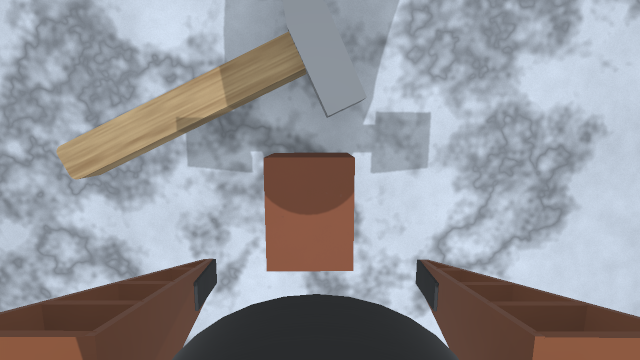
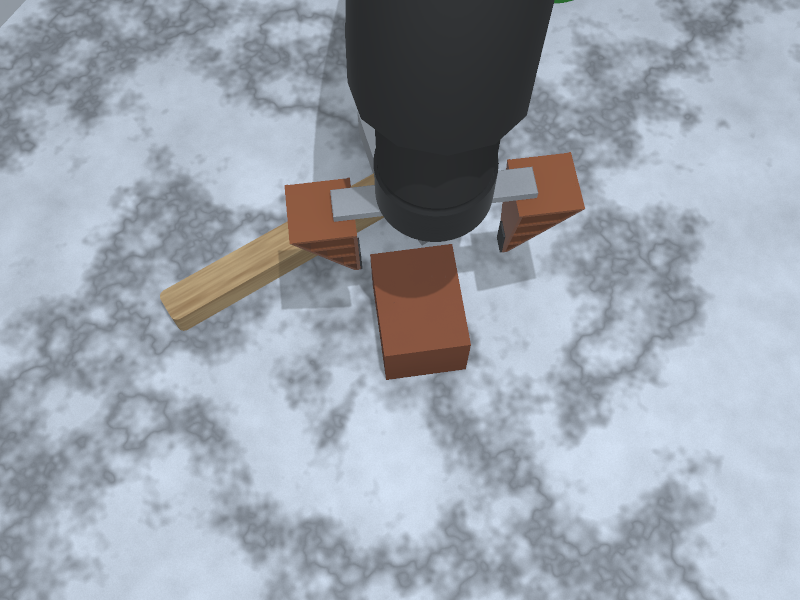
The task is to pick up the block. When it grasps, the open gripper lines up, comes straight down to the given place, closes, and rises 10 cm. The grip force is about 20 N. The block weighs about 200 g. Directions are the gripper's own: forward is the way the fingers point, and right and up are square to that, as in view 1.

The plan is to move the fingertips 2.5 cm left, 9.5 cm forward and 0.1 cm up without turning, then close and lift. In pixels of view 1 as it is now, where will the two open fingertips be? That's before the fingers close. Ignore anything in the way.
[224, 211] and [339, 211]

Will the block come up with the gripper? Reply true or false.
false
